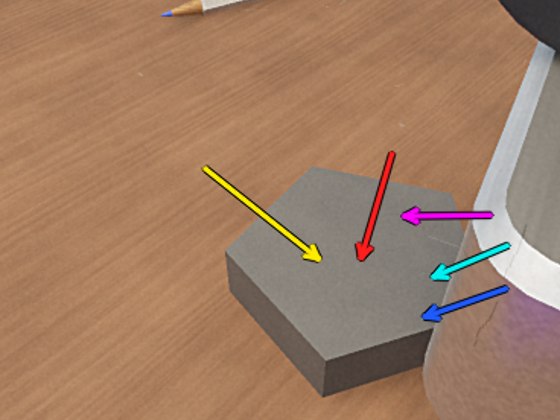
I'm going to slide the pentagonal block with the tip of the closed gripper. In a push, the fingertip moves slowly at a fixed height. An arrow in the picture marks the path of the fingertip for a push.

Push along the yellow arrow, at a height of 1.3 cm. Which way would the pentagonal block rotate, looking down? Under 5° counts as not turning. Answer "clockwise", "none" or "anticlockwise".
anticlockwise
